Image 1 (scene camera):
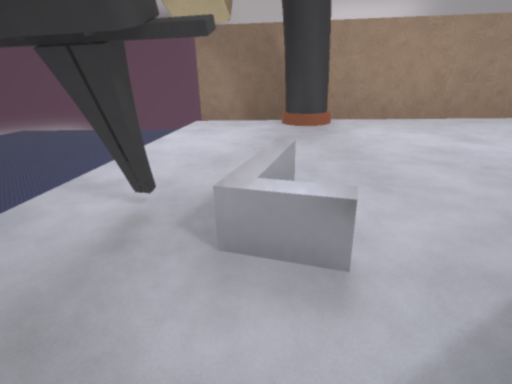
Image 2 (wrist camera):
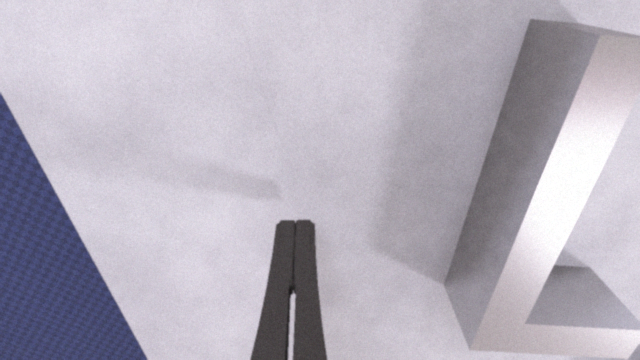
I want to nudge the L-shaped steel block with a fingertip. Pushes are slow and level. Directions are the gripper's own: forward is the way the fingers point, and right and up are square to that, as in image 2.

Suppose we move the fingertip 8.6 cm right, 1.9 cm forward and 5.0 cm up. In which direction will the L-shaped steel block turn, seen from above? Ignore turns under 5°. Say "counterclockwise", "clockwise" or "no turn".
clockwise
